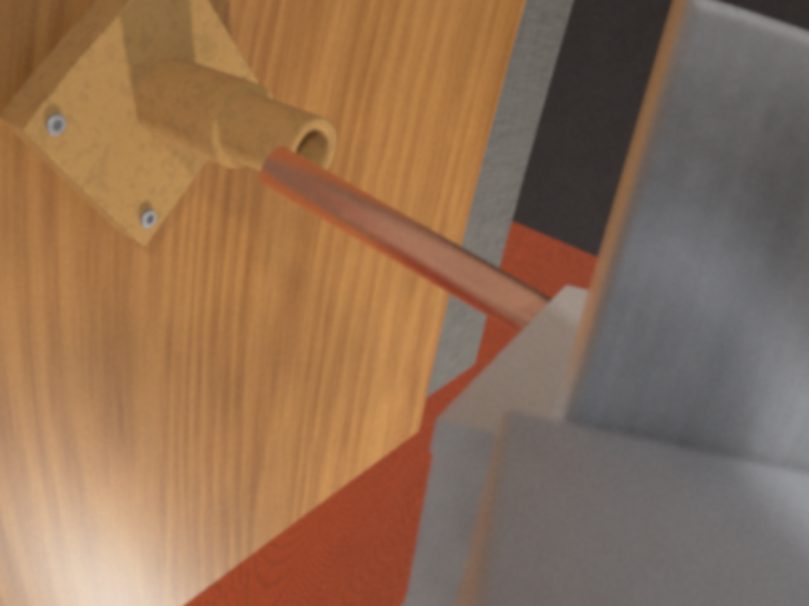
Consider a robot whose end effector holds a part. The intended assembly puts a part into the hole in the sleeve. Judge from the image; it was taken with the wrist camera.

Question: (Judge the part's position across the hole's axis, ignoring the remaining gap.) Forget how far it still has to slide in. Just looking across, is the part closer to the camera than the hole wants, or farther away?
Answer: closer
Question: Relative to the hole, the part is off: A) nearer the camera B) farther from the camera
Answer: A
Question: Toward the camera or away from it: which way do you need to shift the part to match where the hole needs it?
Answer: Away
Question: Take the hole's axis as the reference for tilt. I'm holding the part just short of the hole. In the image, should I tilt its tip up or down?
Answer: Down
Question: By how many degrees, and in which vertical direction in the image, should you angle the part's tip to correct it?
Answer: 6° down
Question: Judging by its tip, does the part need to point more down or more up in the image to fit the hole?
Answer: down
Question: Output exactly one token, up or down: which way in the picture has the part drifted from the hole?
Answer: down
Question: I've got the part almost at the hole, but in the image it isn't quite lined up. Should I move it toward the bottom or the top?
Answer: top
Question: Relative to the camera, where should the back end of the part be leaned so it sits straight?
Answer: Toward the camera
